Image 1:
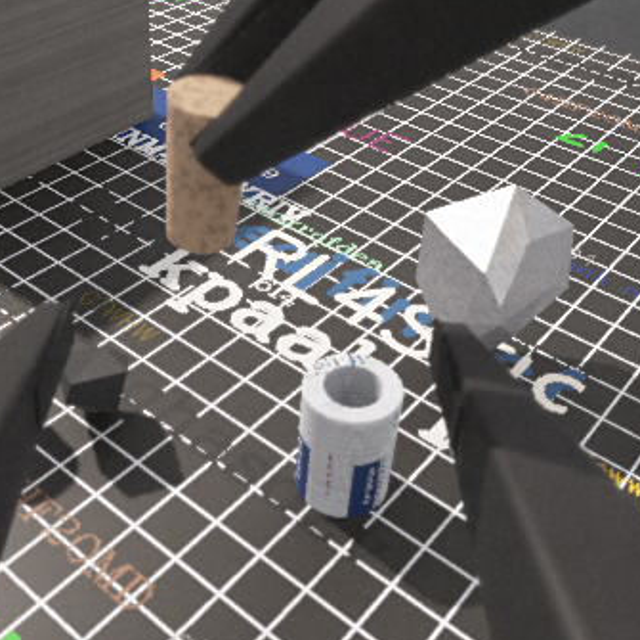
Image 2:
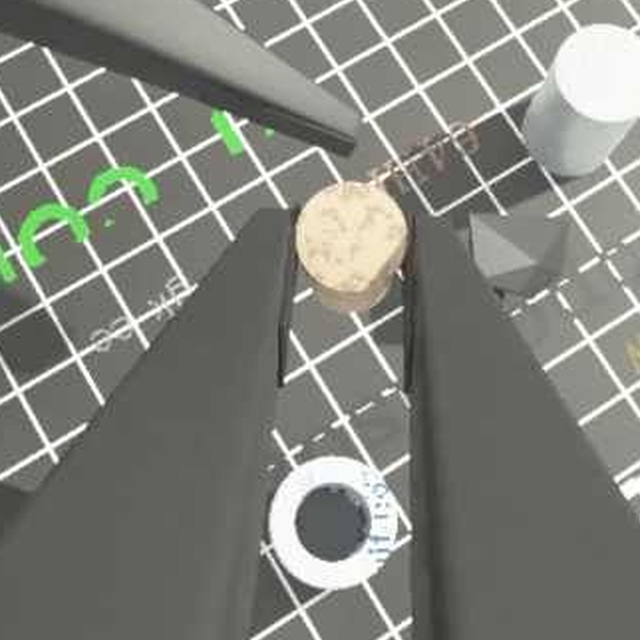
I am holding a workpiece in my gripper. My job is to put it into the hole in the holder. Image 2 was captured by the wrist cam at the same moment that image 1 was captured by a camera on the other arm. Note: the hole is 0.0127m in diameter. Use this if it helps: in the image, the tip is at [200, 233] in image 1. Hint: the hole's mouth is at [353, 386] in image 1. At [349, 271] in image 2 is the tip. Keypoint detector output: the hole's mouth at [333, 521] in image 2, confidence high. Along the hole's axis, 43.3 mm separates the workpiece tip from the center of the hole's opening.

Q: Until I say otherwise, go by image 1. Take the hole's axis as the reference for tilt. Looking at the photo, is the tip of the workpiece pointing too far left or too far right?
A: It's pointing too far left.
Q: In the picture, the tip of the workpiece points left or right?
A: left
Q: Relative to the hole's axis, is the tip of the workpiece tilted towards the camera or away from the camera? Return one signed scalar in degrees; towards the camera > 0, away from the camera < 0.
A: -1
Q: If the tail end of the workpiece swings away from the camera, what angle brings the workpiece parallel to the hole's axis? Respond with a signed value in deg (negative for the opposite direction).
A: 1
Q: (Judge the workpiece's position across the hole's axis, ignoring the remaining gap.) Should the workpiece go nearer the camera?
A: No
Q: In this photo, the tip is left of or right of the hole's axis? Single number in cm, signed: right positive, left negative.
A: -3.0
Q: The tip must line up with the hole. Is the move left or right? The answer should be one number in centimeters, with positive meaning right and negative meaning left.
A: 3.0
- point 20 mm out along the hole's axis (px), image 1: [362, 311]
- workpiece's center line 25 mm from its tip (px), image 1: [210, 98]
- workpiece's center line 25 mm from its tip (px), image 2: [351, 237]
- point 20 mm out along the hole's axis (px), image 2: [338, 517]
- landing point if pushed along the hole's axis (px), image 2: [336, 328]
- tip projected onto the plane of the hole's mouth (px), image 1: [203, 414]
